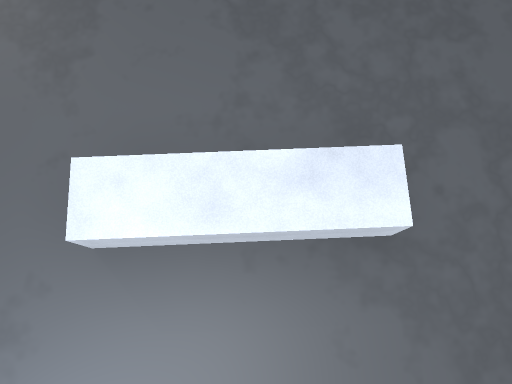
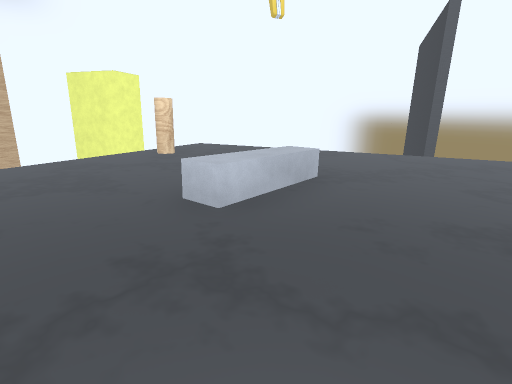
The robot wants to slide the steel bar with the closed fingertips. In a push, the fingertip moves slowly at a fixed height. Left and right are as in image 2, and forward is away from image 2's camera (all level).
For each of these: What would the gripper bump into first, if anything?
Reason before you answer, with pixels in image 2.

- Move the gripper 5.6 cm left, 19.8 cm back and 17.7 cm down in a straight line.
Path of the gripper's tip: (277, 16) to (212, 190)
Height above the table: 18.6 cm to 0.8 cm
After 23.6 cm, a finger hits the steel bar at (222, 155).
Answer: The steel bar
